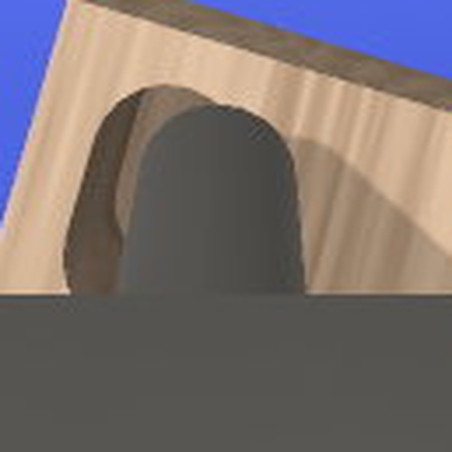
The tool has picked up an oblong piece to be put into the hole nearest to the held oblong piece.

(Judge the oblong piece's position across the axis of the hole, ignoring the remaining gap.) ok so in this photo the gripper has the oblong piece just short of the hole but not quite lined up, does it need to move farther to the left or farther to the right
farther to the left

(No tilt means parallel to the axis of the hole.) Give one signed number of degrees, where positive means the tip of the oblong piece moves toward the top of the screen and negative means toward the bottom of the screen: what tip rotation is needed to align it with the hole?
-9

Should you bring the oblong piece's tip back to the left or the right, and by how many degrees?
The right, 5°

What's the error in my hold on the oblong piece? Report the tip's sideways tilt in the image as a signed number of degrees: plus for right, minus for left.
-5°

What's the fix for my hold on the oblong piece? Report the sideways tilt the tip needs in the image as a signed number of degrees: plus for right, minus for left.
5°

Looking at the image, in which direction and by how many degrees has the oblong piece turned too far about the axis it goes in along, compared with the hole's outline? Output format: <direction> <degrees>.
counterclockwise 16

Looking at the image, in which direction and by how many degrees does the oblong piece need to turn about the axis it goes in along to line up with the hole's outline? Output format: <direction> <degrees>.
clockwise 16

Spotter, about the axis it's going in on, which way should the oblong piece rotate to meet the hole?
Clockwise
